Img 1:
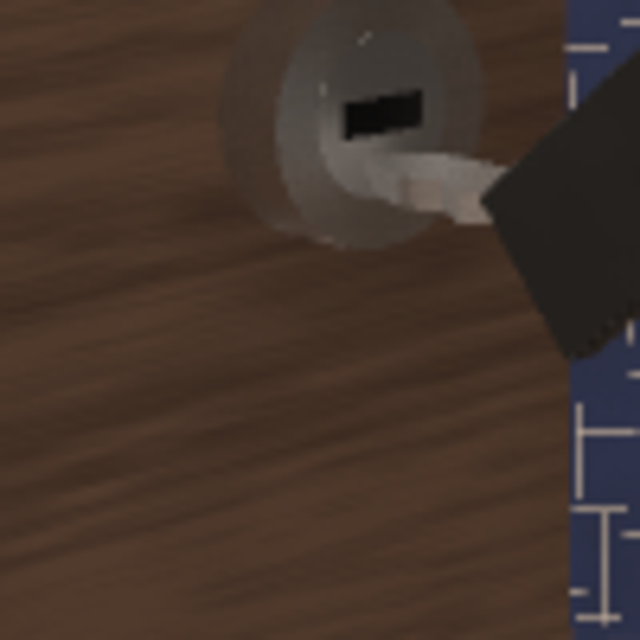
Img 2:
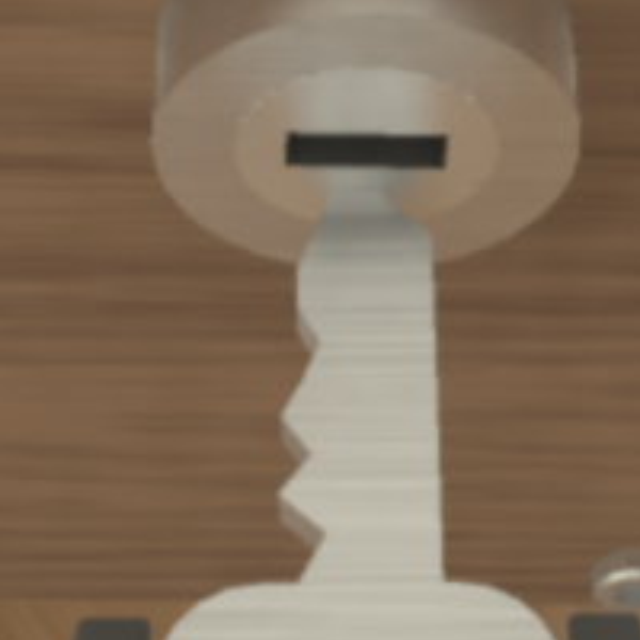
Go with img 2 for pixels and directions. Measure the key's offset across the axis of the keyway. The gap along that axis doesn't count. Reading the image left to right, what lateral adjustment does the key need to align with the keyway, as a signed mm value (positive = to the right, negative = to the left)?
+0.7 mm
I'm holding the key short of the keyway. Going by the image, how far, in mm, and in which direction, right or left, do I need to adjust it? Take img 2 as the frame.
0.7 mm, right
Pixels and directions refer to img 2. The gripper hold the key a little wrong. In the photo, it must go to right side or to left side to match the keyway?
Right side
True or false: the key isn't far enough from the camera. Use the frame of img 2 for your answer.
False
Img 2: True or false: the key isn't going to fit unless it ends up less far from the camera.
True
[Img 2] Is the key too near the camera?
No
